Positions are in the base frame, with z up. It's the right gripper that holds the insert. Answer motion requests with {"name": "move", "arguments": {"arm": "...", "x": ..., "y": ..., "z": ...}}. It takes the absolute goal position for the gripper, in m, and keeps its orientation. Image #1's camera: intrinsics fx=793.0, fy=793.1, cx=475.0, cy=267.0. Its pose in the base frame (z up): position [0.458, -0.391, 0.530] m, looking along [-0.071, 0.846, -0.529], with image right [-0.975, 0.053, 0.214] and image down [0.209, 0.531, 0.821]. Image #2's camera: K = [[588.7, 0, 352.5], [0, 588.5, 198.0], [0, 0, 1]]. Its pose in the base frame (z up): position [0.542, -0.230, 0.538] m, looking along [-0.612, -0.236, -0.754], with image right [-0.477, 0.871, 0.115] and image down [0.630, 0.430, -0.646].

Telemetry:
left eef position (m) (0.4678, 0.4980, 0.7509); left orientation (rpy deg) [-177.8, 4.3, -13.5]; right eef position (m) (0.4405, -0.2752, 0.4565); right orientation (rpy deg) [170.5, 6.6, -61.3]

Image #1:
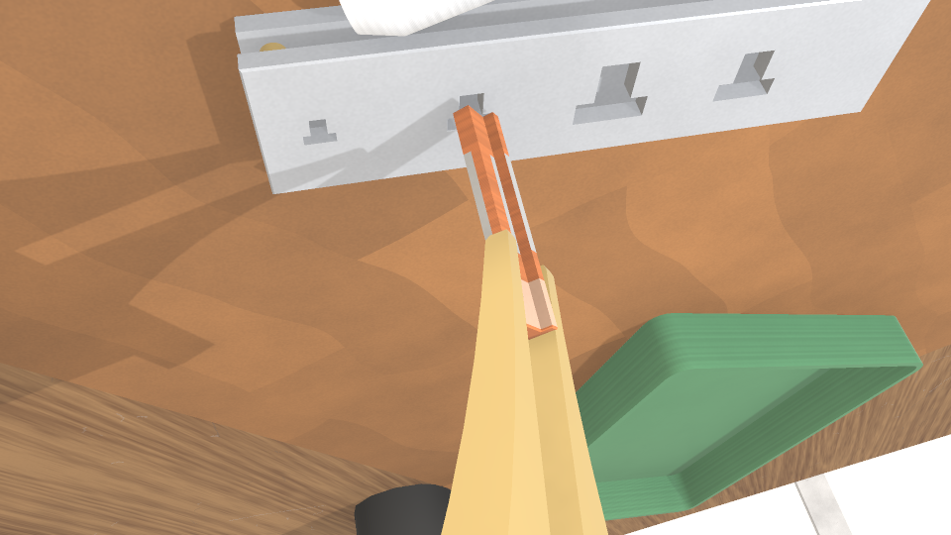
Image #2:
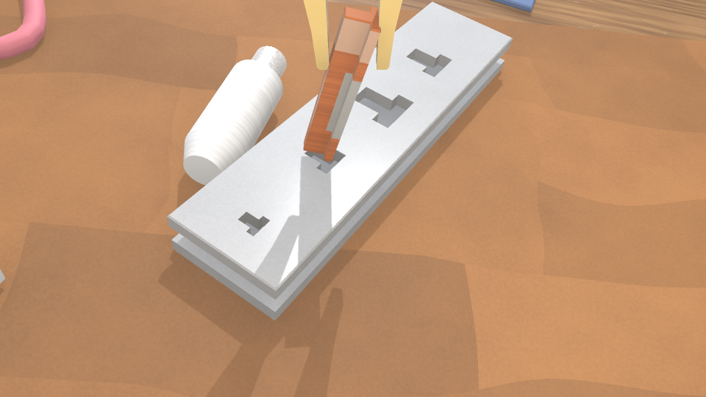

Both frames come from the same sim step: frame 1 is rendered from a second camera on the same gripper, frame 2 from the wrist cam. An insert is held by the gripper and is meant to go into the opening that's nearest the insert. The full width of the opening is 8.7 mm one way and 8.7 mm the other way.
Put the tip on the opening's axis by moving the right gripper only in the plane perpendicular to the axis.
{"name": "move", "arguments": {"arm": "right", "x": 0.4400, "y": -0.2737, "z": 0.4565}}

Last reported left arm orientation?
[-177.8, 4.3, -13.5]

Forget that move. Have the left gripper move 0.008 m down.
{"name": "move", "arguments": {"arm": "left", "x": 0.4678, "y": 0.4980, "z": 0.7429}}
